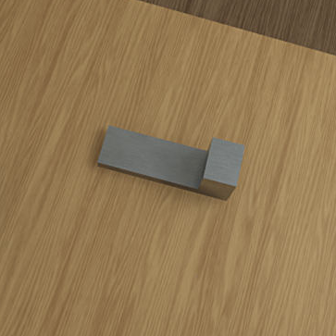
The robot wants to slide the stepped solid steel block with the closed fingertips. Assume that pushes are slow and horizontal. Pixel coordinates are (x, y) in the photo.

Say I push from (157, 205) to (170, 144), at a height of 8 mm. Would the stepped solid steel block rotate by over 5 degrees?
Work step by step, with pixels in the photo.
In the photo, it goes mostly up.
The center of mass is at (187, 164).
The push's line passes left of the center of mass.
Pushing up, left of the center of mass, turns it clockwise.
Answer: Yes.
